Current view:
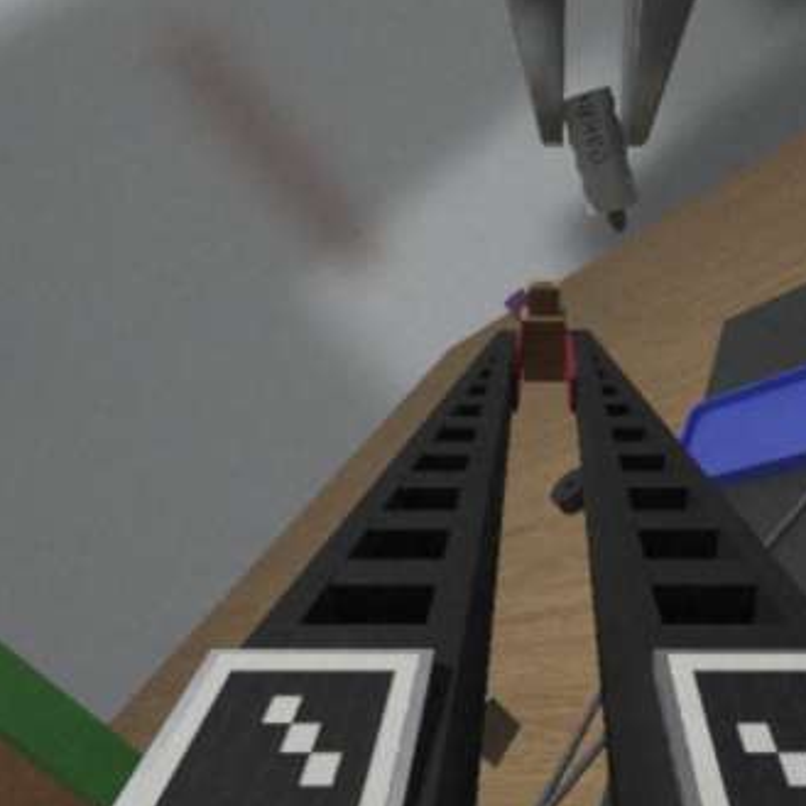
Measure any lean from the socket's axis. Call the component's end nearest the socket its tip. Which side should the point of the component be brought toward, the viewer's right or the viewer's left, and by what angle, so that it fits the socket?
The viewer's left, 17.4°
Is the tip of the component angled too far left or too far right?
Too far right
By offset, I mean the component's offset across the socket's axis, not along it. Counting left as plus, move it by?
17.4 mm
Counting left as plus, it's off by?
-17.4 mm
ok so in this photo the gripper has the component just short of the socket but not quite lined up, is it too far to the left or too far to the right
too far to the right
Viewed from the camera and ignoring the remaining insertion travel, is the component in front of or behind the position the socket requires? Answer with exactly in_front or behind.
behind
